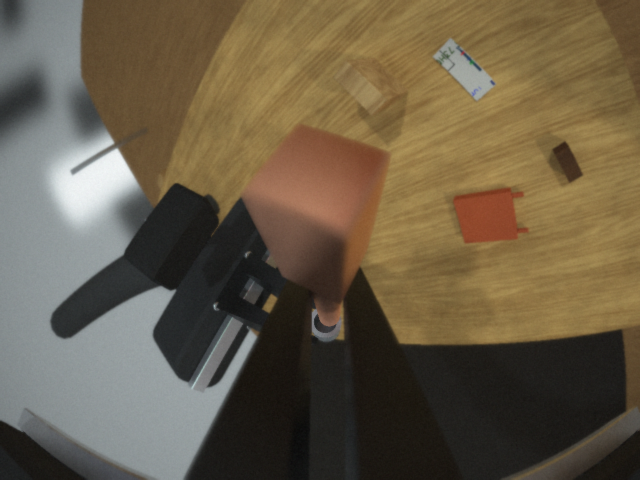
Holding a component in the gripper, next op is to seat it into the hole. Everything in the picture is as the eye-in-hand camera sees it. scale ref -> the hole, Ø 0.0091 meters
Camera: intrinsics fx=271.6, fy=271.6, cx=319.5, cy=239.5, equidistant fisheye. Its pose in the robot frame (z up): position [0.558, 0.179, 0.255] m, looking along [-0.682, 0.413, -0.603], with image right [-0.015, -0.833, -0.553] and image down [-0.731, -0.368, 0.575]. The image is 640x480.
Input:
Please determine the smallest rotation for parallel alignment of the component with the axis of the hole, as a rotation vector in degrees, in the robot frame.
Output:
[0, 0, 0]
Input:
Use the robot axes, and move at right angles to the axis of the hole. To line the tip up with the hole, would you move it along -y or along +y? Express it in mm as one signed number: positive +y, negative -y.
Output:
1.2
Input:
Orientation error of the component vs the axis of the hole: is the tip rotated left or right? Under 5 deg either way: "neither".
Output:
neither
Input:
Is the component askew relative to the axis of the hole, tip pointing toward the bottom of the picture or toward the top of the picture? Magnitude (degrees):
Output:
0 deg
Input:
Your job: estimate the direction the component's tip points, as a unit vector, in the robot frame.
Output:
[-0.93, 0.17, -0.31]
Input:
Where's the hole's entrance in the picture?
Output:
(325, 321)
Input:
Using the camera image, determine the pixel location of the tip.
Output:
(329, 316)
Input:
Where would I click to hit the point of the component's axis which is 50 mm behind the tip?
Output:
(326, 268)
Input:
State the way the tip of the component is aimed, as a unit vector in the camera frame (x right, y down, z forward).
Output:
[0.05, 0.44, 0.90]
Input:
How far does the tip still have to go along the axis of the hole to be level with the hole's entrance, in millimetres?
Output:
Can't tell exactly when looking along the axis: probably 1 to 13 mm. A look from the side would settle it.
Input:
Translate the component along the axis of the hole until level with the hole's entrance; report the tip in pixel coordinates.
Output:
(329, 320)
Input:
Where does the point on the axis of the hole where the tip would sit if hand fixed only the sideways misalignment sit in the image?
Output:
(324, 317)
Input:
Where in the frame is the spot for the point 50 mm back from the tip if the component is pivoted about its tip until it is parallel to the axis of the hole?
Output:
(326, 269)
